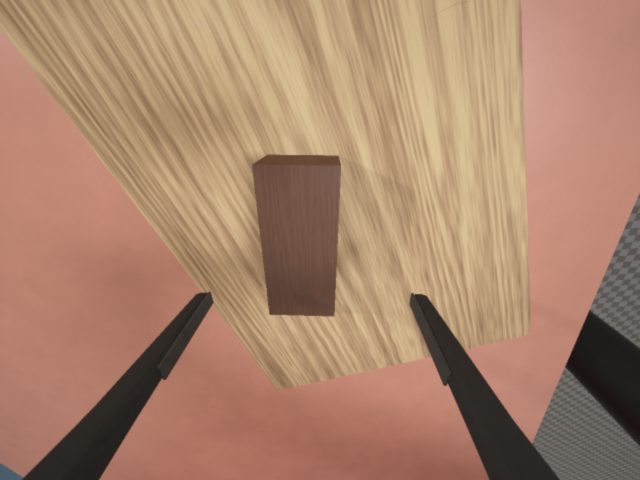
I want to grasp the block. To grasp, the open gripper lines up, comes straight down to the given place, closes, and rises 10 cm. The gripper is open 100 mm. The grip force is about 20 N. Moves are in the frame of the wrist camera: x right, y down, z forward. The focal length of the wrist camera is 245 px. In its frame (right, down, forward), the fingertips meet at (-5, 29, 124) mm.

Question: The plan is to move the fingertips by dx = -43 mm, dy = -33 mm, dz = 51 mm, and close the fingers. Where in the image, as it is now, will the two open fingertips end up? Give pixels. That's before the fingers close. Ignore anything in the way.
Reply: (183, 235) and (322, 235)

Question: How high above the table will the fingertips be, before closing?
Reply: 6 mm

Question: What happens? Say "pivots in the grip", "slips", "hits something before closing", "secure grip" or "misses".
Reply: hits something before closing

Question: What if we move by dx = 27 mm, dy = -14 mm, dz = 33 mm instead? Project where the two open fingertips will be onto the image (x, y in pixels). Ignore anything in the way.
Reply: (276, 263) and (433, 263)

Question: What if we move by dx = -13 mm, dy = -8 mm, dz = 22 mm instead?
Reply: (207, 274) and (373, 275)

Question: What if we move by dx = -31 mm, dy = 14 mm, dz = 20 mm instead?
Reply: (175, 312) and (344, 314)

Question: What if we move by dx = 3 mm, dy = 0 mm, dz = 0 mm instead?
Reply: (219, 296) and (416, 298)

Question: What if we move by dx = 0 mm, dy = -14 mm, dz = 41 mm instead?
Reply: (239, 261) and (387, 262)

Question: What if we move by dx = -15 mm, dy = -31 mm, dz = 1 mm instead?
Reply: (184, 236) and (379, 236)

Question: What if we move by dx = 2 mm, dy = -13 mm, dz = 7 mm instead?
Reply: (221, 270) and (408, 271)
